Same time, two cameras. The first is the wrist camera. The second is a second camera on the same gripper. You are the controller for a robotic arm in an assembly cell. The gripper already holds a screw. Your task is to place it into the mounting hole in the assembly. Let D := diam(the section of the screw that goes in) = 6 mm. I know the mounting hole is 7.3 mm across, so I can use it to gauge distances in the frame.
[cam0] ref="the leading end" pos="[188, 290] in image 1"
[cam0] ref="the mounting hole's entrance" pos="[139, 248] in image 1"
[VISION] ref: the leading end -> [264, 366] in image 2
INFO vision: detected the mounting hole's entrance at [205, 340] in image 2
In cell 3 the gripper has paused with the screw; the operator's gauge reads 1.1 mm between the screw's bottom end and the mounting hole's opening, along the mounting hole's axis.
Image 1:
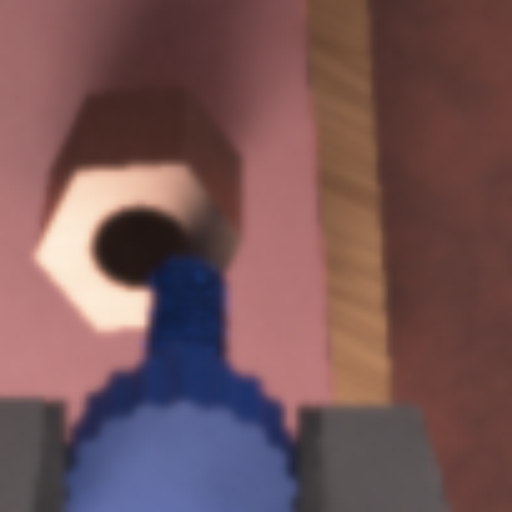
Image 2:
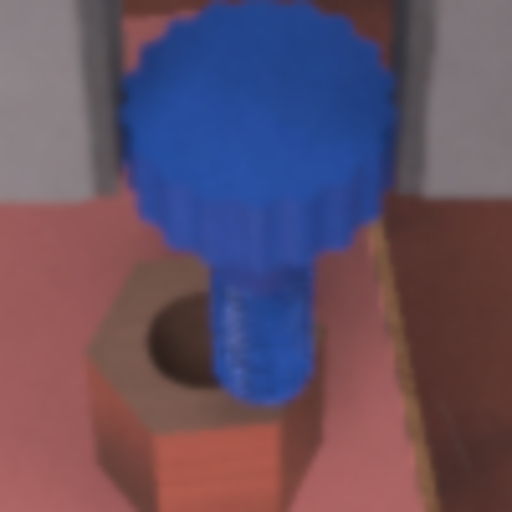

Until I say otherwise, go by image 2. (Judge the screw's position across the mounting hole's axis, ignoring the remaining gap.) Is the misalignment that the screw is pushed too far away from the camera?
No

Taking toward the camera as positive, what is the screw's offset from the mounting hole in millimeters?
2.8 mm

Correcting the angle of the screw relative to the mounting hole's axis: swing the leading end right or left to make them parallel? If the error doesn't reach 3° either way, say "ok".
ok

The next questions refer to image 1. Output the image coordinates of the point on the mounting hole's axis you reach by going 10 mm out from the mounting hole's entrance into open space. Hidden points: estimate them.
[135, 324]

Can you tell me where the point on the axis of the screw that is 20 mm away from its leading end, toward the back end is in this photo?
[181, 456]

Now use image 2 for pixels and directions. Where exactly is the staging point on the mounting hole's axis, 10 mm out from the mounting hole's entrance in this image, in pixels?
[201, 240]

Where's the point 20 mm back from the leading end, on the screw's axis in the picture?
[259, 152]

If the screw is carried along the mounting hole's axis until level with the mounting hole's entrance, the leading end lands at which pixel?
[264, 376]

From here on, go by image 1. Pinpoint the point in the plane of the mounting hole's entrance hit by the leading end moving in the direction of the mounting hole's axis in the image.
[188, 282]

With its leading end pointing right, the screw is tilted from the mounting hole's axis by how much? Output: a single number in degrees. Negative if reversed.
1

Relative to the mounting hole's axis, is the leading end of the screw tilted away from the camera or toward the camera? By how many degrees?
0°
